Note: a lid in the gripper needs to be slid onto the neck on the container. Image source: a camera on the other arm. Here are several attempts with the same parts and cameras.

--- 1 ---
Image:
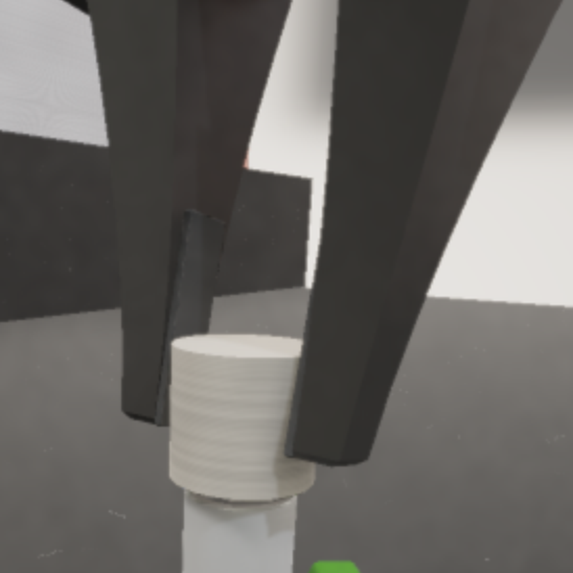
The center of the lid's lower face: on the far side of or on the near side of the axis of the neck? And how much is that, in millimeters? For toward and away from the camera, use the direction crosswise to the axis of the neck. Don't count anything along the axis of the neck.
0.0 mm

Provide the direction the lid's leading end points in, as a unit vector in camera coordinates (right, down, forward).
[-0.03, 0.96, 0.29]

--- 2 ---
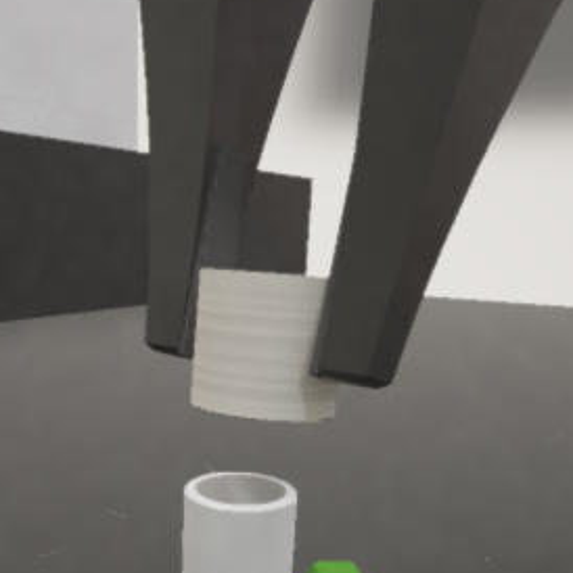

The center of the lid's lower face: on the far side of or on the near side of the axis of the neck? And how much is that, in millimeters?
far side, 4.0 mm

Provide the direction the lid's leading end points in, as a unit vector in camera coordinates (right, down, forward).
[-0.07, 0.97, 0.22]

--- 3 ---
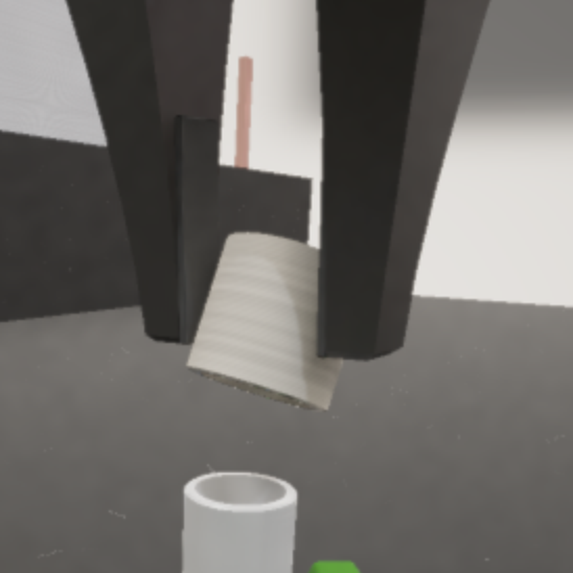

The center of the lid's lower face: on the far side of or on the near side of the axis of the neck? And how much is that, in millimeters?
far side, 2.0 mm

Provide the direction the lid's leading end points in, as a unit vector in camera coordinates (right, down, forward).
[-0.30, 0.95, 0.05]

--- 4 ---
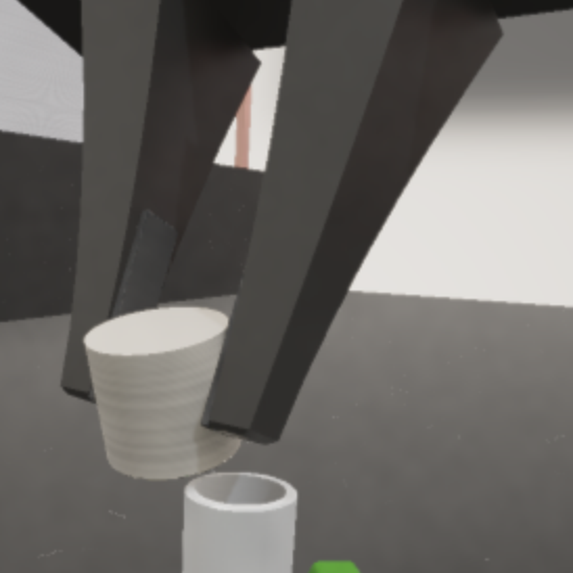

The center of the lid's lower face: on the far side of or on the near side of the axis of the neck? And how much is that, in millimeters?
far side, 8.8 mm

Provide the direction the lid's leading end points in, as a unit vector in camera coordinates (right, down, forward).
[0.12, 0.89, 0.45]

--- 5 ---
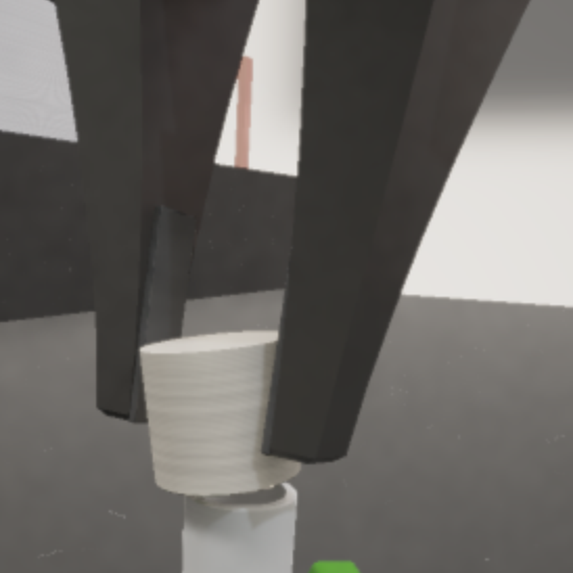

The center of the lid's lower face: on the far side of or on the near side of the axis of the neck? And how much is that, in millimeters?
near side, 0.5 mm

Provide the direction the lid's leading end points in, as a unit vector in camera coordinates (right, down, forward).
[0.10, 0.96, 0.24]

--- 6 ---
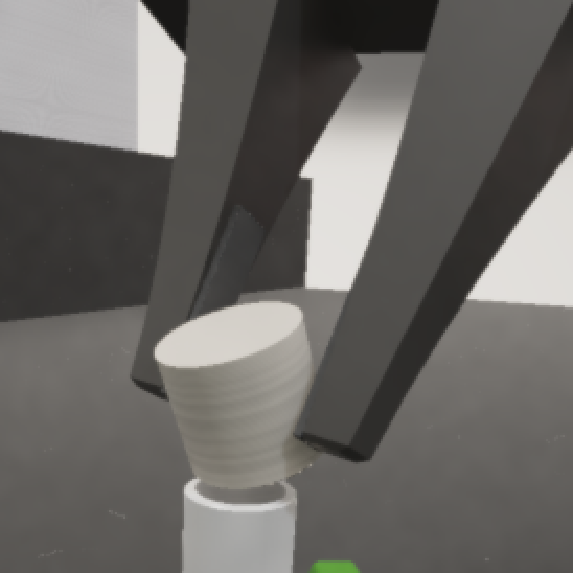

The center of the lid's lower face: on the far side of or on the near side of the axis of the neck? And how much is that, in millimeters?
far side, 4.4 mm

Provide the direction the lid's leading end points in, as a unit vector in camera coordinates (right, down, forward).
[0.27, 0.85, 0.46]

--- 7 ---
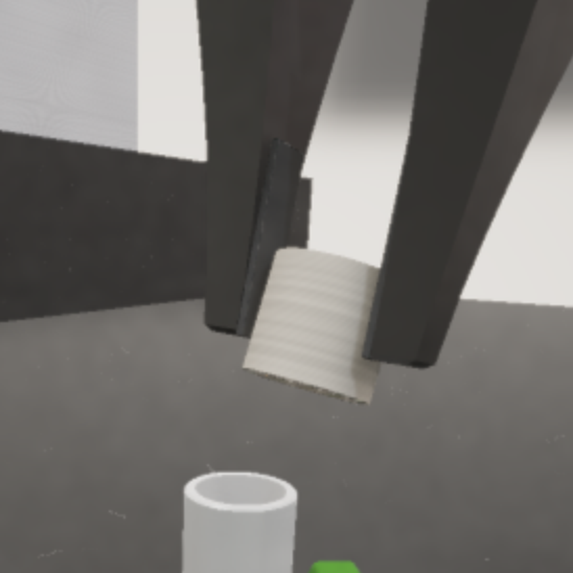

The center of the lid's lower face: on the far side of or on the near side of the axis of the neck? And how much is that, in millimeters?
far side, 16.3 mm

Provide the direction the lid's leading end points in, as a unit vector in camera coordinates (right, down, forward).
[-0.28, 0.96, 0.08]

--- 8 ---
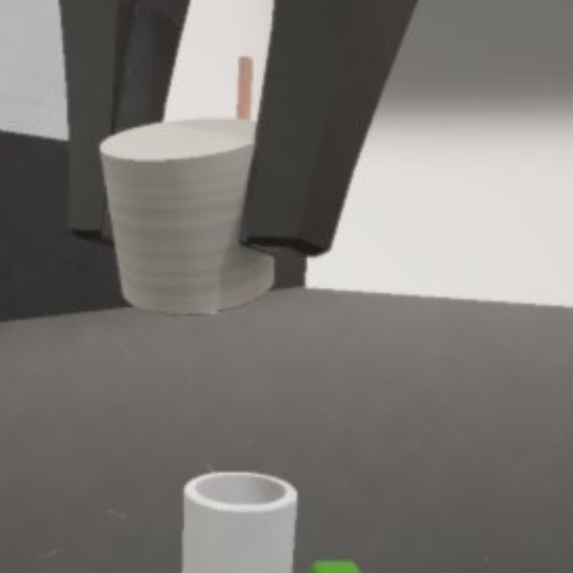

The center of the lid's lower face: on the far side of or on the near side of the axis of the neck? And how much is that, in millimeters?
far side, 2.0 mm

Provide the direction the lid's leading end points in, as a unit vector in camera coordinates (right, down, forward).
[0.10, 0.82, 0.56]
